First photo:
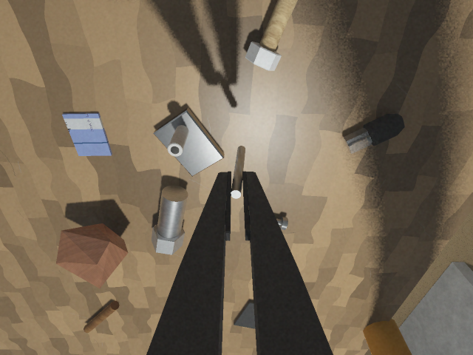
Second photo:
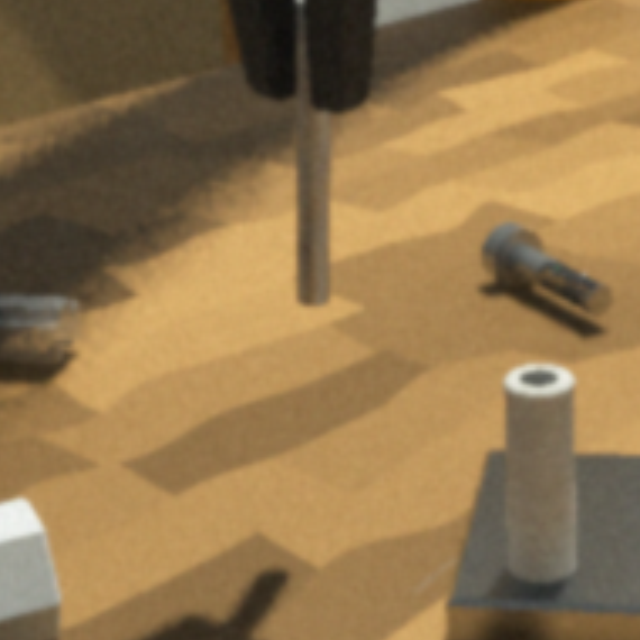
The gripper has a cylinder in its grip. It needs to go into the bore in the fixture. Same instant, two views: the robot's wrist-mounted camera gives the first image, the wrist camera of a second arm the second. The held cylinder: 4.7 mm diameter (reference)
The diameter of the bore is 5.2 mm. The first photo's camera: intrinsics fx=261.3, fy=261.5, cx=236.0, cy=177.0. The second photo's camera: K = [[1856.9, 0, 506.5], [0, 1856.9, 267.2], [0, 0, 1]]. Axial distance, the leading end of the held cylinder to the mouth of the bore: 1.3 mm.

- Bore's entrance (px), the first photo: (174, 150)
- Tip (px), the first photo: (241, 149)
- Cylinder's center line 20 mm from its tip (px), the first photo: (239, 167)
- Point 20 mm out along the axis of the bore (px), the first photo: (167, 168)
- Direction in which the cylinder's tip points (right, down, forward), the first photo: [0.08, -0.56, 0.82]
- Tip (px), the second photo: (312, 299)
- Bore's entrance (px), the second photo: (539, 378)
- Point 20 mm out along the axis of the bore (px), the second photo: (536, 230)
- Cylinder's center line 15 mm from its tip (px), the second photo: (313, 199)
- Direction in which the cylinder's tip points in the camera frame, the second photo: [-0.05, 0.91, 0.42]
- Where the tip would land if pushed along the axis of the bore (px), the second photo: (313, 307)
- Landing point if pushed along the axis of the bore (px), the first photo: (241, 148)
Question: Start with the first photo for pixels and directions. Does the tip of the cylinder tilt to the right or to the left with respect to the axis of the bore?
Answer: Right
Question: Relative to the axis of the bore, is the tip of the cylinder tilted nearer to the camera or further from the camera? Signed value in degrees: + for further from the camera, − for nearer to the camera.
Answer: -1
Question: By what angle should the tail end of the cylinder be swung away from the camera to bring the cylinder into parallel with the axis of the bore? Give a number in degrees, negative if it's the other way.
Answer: -1
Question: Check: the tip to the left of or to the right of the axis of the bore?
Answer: Right
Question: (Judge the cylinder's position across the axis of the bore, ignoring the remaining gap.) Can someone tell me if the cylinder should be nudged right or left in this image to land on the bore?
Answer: It should be nudged left.
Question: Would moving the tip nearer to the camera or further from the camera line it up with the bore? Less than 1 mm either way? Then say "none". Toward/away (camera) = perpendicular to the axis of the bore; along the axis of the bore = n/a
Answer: Further
